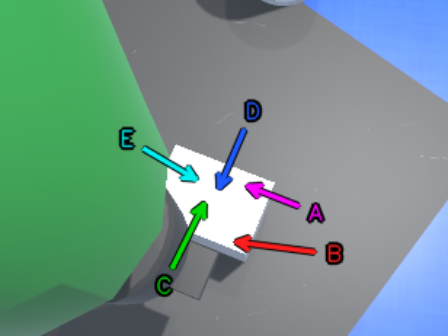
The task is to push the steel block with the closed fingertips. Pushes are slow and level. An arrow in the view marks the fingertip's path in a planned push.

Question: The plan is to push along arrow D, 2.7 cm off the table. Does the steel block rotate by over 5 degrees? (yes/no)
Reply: no
